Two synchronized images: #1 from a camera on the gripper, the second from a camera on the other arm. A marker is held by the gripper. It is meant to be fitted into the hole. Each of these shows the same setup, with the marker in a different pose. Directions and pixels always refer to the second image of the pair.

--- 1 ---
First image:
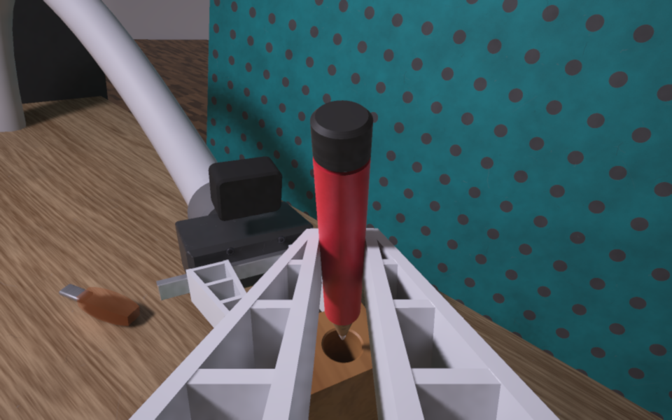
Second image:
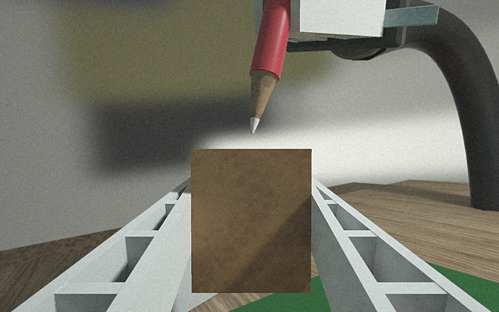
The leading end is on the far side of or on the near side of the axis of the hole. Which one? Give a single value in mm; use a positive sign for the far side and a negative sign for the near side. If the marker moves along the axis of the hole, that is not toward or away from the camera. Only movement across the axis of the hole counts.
1.2
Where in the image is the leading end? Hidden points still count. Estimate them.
(251, 133)
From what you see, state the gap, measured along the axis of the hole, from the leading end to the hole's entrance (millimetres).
6.1

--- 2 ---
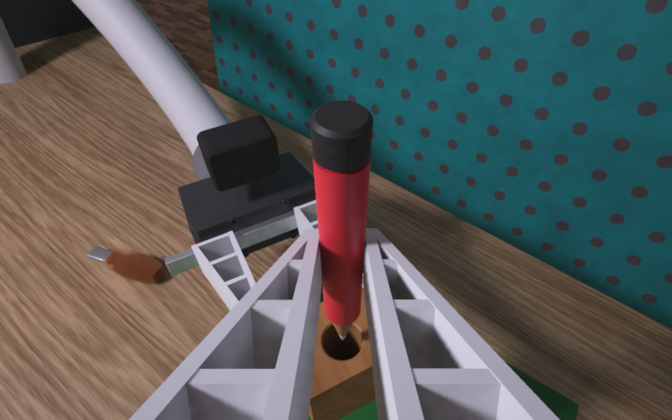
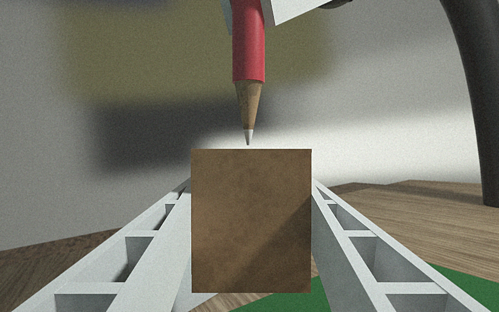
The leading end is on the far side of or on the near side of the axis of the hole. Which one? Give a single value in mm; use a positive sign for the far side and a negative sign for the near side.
0.0
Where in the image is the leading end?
(248, 145)
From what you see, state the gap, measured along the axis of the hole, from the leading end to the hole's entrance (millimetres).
1.4

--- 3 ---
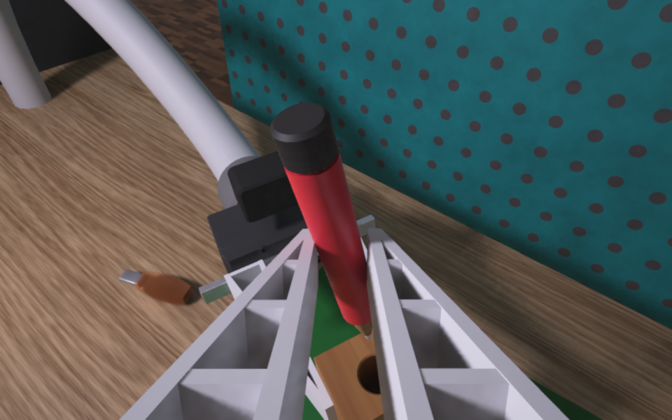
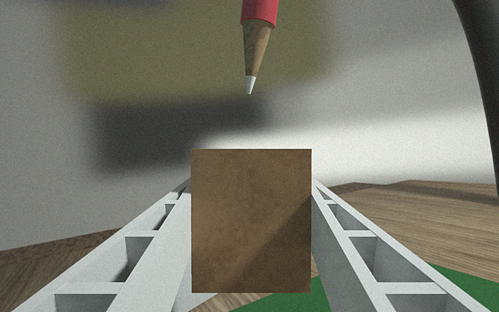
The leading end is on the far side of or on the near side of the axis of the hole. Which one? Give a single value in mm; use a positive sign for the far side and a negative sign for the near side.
-7.5
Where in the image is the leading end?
(248, 93)
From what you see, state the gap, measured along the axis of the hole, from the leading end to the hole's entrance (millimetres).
20.2

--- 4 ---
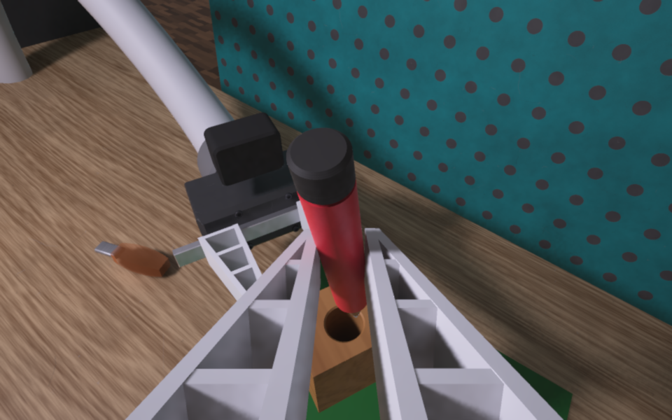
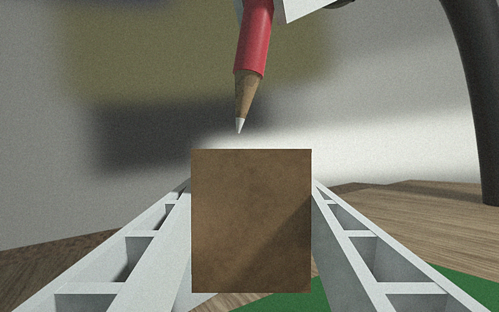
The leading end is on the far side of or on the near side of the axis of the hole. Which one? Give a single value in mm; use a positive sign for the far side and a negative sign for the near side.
2.4
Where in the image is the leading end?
(237, 133)
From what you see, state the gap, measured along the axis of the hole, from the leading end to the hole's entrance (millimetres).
6.2
